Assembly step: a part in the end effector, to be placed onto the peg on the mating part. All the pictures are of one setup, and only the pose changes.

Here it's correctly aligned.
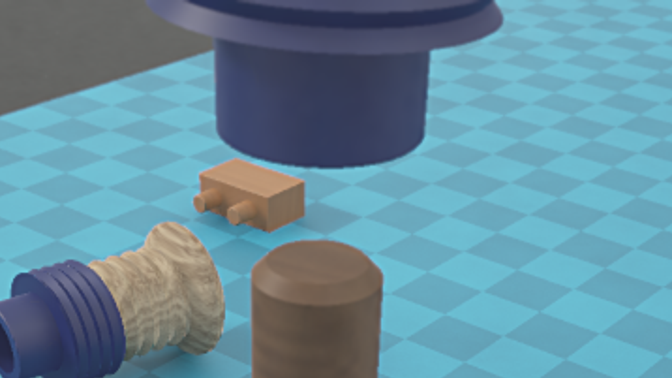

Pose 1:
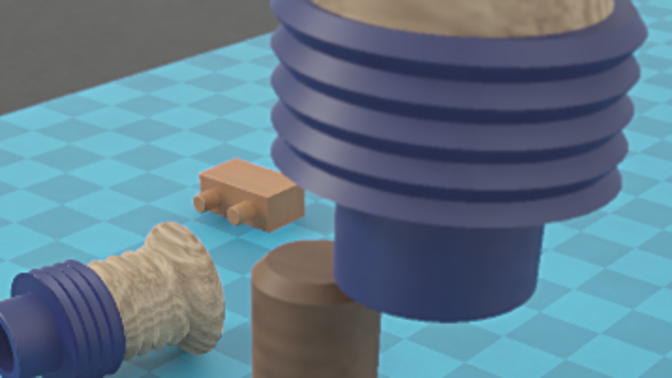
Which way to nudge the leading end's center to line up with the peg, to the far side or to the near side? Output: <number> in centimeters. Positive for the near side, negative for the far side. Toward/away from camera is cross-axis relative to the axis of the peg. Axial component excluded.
-0.67
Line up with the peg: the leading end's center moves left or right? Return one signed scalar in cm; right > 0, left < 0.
-1.42
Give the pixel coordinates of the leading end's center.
(434, 276)
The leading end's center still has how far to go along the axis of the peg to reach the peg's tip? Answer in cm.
0.18 cm

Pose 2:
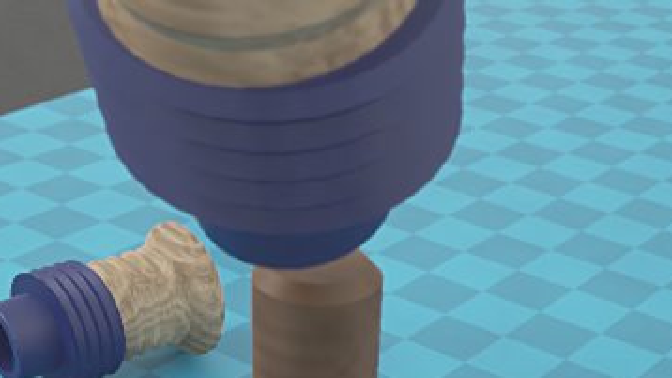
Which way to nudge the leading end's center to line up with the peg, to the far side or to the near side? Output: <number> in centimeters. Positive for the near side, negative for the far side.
-0.14
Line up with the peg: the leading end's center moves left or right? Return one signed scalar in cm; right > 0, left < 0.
0.30
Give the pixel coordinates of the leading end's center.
(293, 188)
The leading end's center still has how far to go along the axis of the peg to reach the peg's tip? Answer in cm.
0.97 cm

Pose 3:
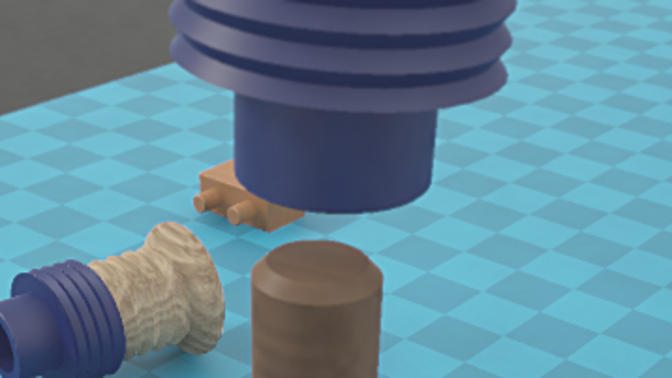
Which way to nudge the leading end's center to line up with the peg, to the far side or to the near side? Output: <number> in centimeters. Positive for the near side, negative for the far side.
0.49
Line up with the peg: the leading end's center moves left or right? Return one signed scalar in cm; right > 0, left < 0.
-0.16
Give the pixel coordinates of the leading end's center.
(333, 175)
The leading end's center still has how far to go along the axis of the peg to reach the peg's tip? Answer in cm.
0.90 cm

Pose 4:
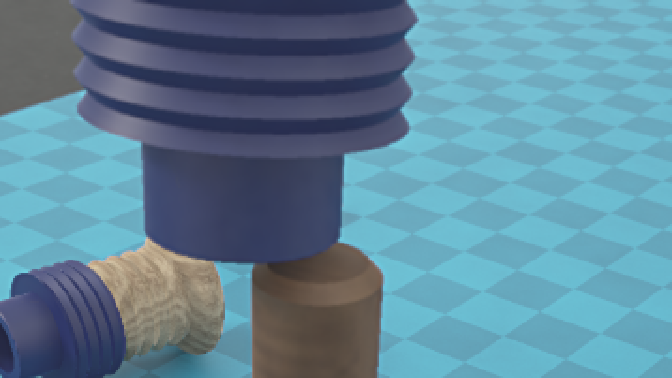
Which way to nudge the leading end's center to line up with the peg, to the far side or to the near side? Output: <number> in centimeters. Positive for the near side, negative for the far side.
0.22
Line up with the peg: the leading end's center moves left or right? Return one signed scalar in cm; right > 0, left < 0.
0.92
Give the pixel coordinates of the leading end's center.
(242, 231)
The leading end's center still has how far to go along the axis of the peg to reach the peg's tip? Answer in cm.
0.27 cm

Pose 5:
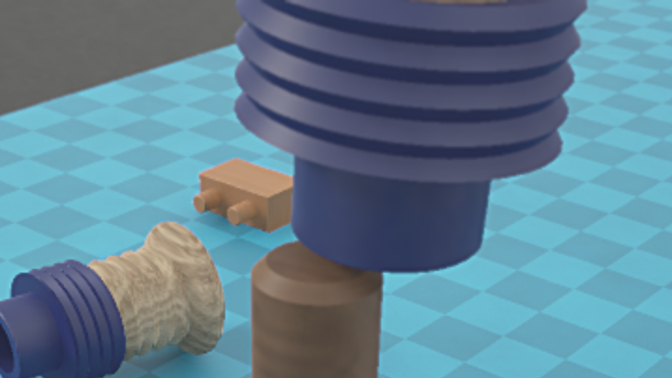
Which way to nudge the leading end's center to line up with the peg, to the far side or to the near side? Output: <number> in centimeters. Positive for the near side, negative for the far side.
0.51
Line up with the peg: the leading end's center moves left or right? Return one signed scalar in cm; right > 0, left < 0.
-0.85
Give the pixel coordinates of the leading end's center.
(386, 231)
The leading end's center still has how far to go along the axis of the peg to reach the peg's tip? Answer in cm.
0.20 cm

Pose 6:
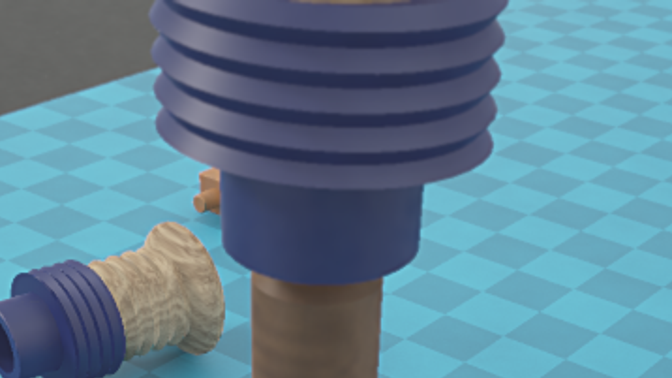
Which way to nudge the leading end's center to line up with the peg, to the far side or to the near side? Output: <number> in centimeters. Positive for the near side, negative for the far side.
-0.02
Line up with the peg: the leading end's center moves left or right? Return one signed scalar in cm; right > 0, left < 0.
-0.03
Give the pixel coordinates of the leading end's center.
(320, 242)
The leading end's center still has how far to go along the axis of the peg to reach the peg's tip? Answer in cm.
0.25 cm

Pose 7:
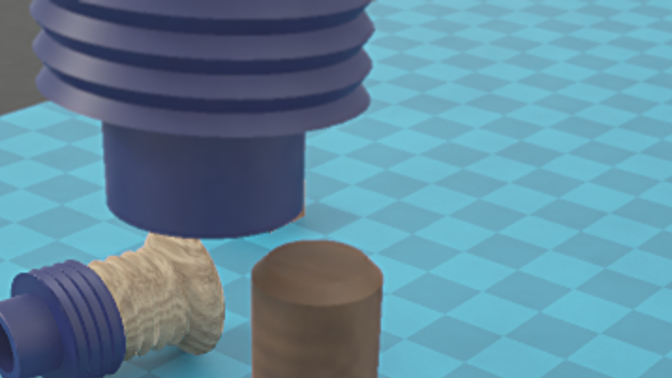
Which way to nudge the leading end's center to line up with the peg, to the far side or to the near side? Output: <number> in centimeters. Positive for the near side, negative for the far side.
0.49
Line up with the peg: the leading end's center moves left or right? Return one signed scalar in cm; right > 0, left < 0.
1.38
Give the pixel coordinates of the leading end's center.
(205, 203)
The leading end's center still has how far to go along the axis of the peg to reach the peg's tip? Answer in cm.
0.52 cm
